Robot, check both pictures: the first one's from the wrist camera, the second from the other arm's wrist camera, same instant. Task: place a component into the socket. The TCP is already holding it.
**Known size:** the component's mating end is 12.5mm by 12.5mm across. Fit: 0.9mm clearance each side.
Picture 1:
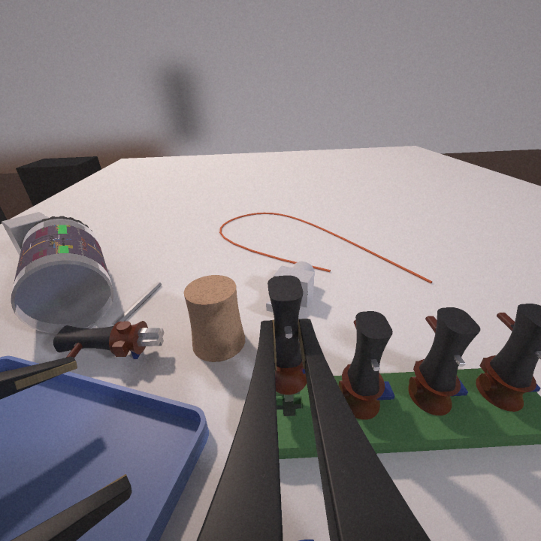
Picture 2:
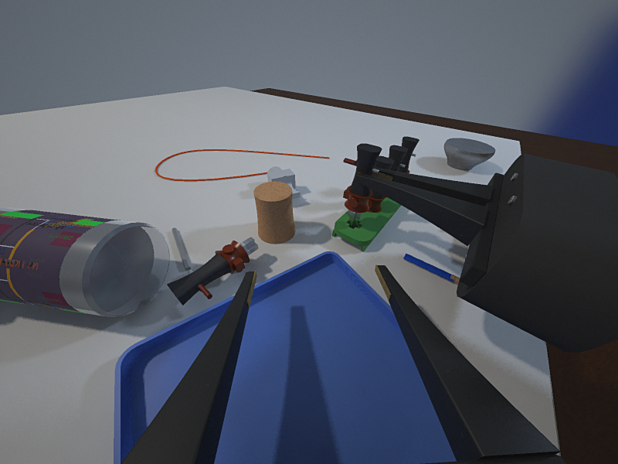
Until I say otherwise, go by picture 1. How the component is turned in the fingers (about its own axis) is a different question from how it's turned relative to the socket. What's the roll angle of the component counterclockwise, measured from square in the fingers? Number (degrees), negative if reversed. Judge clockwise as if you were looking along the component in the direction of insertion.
3

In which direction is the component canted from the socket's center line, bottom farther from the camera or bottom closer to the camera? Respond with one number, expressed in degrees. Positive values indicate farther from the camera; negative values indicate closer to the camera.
0

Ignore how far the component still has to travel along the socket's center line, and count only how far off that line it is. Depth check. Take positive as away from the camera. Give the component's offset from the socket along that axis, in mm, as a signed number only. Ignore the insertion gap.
+1.2

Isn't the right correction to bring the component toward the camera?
Yes
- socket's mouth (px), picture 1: [288, 403]
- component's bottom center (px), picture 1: [287, 391]
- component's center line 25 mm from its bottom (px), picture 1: [286, 358]
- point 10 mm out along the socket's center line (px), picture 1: [288, 391]
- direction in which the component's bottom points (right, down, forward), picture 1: [0.04, 0.85, 0.52]
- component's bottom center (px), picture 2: [354, 217]
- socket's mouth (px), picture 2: [354, 223]
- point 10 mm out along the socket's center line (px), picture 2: [355, 215]
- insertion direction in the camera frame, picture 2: [-0.03, 0.74, 0.67]
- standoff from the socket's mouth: 8.0 mm
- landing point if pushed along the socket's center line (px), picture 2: [352, 223]
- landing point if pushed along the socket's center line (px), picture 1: [287, 401]

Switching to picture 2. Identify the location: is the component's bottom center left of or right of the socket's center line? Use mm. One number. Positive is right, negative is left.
-1.3
